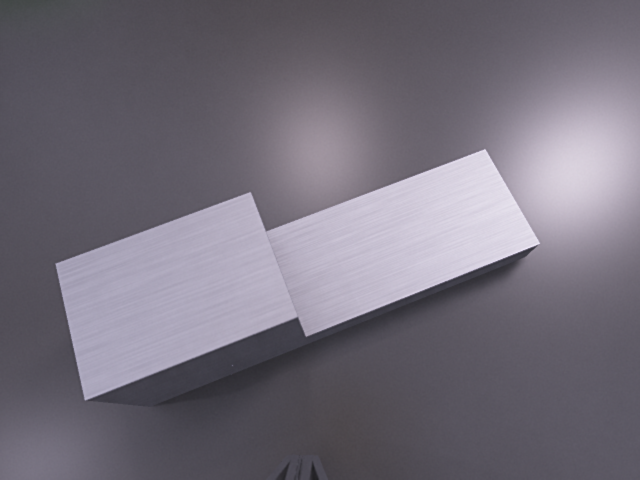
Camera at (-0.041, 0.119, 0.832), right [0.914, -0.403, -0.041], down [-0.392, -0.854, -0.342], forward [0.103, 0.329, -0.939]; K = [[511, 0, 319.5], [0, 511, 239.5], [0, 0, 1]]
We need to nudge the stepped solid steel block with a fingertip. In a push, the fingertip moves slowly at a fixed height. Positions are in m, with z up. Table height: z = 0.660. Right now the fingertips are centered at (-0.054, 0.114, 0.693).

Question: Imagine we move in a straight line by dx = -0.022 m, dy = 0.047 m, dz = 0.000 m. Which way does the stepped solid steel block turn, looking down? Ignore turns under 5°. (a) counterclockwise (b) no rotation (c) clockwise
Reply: c
